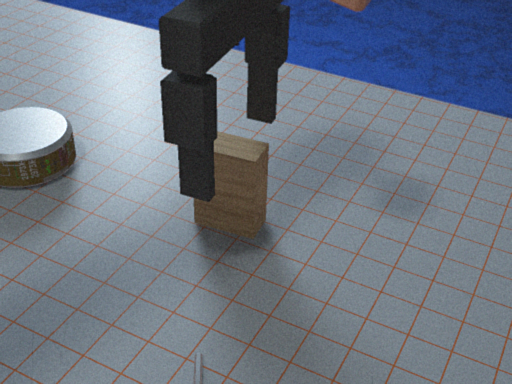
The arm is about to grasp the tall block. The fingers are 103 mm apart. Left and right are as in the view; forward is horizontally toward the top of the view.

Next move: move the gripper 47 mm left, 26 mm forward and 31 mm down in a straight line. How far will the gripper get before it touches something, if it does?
All the way
